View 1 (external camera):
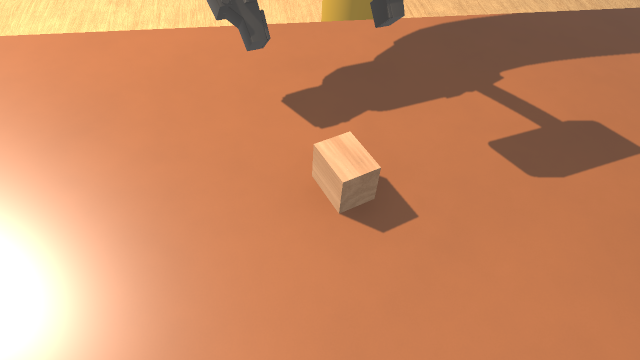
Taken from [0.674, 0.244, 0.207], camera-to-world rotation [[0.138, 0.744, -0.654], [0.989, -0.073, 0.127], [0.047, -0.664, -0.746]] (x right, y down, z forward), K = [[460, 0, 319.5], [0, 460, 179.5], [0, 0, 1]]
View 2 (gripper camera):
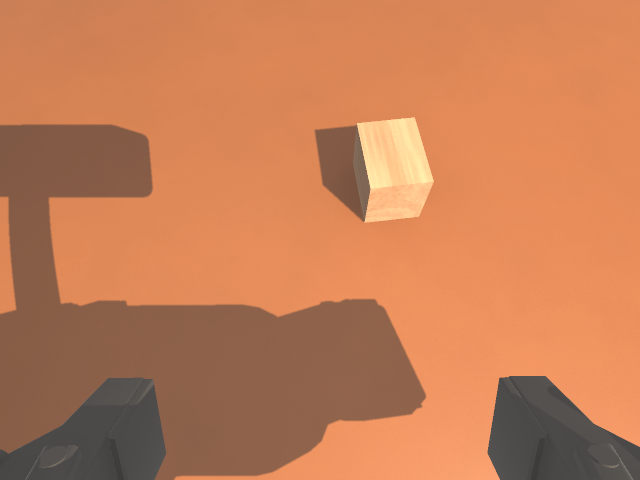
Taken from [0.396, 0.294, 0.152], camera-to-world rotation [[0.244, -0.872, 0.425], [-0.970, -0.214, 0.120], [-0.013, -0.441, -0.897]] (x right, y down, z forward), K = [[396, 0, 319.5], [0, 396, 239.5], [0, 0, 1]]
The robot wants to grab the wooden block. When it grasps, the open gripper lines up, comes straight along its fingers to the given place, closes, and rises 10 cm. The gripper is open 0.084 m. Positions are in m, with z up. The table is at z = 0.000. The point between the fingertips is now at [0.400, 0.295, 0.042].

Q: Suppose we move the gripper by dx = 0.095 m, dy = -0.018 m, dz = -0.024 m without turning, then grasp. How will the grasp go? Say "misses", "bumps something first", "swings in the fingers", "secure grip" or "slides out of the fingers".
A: secure grip
